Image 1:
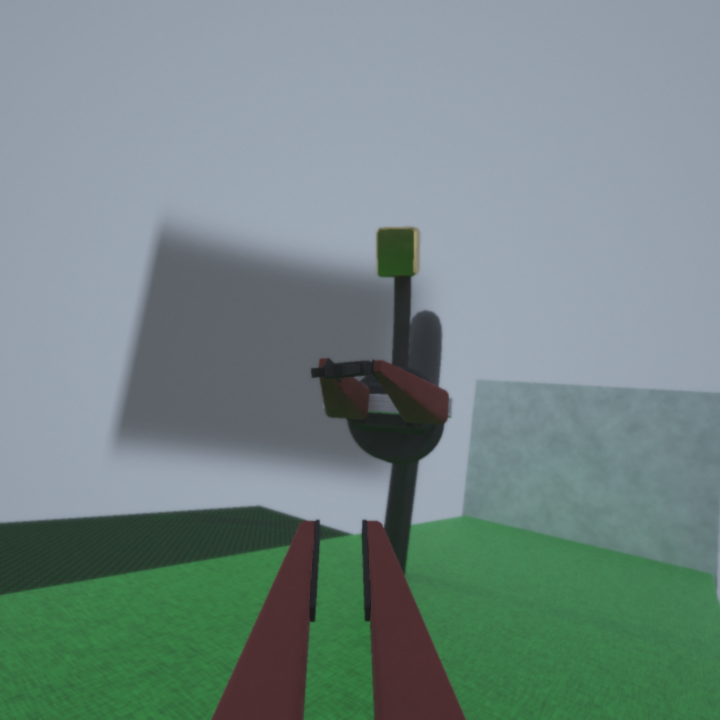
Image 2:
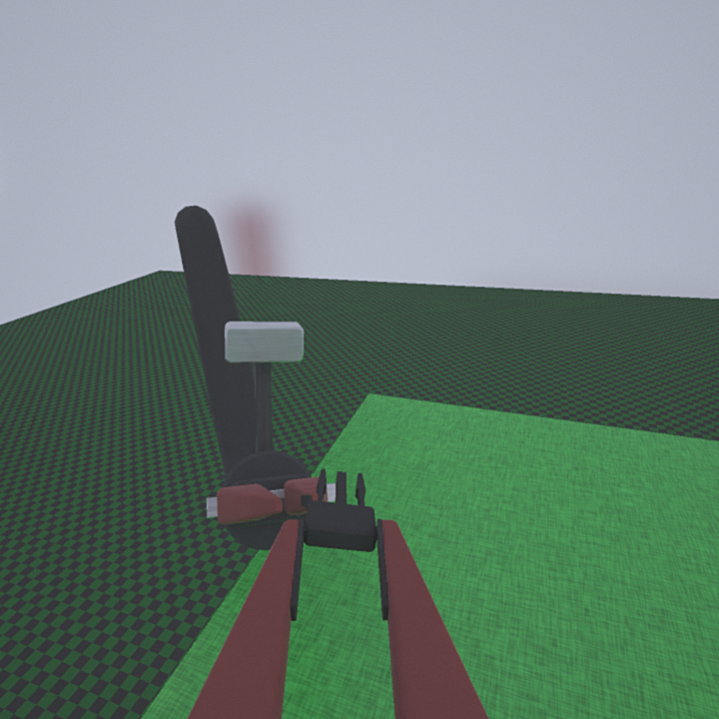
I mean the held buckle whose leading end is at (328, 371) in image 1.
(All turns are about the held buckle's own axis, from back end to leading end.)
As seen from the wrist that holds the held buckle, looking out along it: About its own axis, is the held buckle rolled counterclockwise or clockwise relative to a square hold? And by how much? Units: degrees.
7 deg clockwise

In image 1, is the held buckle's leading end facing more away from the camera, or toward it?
toward

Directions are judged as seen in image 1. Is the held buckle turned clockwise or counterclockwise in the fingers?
counterclockwise
